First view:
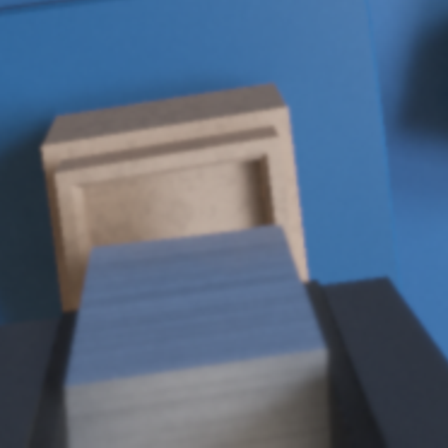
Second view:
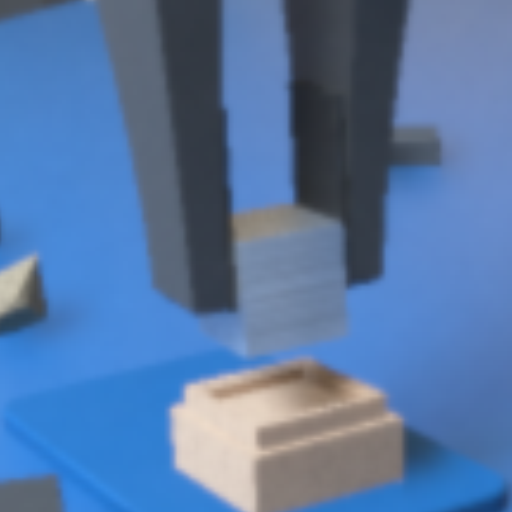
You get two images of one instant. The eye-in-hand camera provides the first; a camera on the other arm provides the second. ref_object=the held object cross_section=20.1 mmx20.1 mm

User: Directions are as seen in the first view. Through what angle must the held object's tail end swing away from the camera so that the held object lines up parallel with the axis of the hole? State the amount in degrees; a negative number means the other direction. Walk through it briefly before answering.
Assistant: Leading end at x=193, y=328
10 mm back along its center line: x=198, y=395
If it were straight, that would be at x=197, y=394
The difference has a component of 1.4 px farther from the camera
At about 10.66 px/mm, that's 1.4 / 10.66 = 0.1 mm
Its tail end leans asin(0.1 / 10) = 1° that way, so its leading end points closer to the camera
So: -1

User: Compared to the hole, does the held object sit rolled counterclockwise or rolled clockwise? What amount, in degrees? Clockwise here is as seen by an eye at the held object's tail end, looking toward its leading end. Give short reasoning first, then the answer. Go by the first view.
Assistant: Across its leading end, its midline runs from x=97, y=342 to x=286, y=315
Matched to the hole, that would run from x=97, y=348 to x=286, y=309
So it's rolled about 4° clockwise
So: clockwise, 4 deg

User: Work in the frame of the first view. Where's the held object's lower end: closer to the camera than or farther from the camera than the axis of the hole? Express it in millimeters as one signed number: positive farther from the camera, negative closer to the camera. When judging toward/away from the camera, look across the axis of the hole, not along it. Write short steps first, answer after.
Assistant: The first view: leading end at x=193, y=328, hole at x=182, y=264
The second view: leading end at x=272, y=333, hole at x=283, y=390
Let g be the gap along the axis, d the offset away from the first view's camera, and s the offset to the right in the first view
s ≈ 0.9 mm
In the first view it looks 6.2 mm out along the axis: 0.46 g + 0.89 d - 0.01 s = 6.2
In the second view it looks 10.4 mm out along the axis: 0.94 g + 0.31 d - 0.15 s = 10.4
Solving: g = 10.7 mm, d = 1.4 mm
So: 1.4

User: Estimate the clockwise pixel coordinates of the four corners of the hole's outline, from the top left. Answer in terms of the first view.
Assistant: x=80, y=191, x=260, y=161, x=281, y=334, x=103, y=369

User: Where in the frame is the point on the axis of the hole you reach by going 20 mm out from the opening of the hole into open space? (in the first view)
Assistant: x=187, y=375

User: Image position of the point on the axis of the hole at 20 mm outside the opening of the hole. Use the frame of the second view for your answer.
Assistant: x=277, y=285

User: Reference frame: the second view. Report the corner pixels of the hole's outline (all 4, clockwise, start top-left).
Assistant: x=203, y=387, x=303, y=362, x=366, y=394, x=261, y=420

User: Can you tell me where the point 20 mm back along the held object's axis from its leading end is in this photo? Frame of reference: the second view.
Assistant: x=265, y=225

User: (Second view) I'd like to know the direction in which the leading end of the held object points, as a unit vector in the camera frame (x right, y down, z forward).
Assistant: [0.07, 0.91, 0.41]

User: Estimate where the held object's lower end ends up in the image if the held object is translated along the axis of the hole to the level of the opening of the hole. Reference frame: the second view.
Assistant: x=275, y=389

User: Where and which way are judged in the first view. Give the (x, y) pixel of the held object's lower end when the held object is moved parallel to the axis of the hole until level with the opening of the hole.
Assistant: x=190, y=274

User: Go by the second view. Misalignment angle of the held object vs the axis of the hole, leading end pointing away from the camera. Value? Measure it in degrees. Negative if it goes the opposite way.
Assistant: 0
